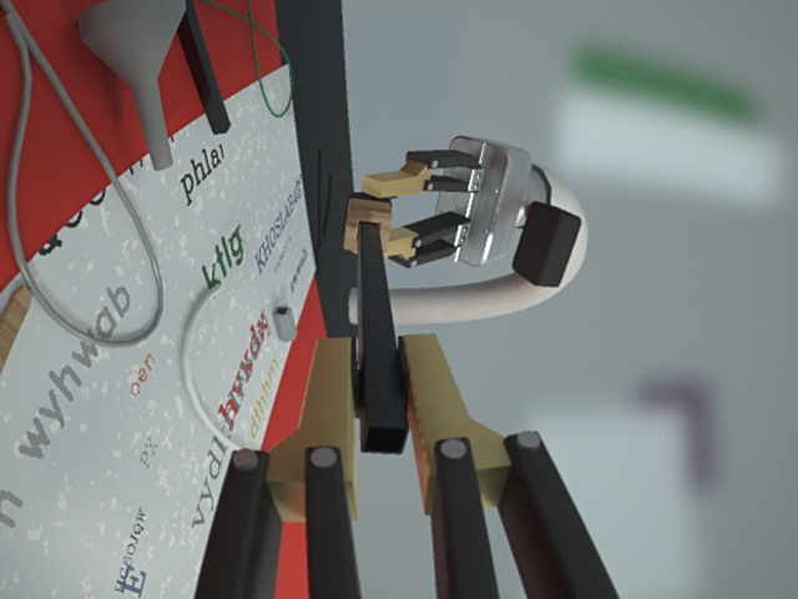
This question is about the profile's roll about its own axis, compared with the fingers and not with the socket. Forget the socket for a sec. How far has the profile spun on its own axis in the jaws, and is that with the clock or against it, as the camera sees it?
10 degrees with the clock
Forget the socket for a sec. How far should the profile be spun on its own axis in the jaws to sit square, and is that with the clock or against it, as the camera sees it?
10 degrees against the clock
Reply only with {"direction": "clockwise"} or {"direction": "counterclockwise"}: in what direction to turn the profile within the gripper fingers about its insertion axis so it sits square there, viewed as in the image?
{"direction": "counterclockwise"}
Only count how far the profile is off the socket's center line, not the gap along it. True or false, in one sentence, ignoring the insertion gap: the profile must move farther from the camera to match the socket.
True, it must move farther from the camera.
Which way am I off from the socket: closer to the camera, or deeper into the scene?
Closer to the camera.
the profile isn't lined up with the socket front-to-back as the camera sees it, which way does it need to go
back, away from the camera
